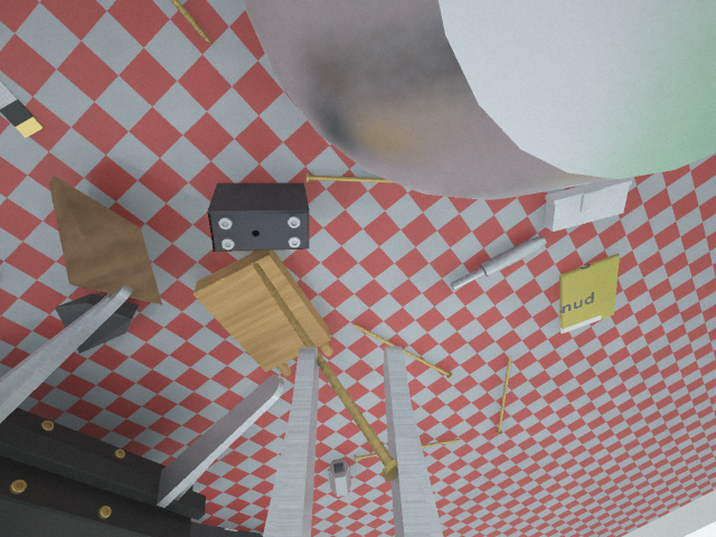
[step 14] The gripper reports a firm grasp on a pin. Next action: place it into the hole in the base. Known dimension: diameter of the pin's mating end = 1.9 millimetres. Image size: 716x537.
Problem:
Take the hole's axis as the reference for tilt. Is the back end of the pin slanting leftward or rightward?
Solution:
It slants rightward.
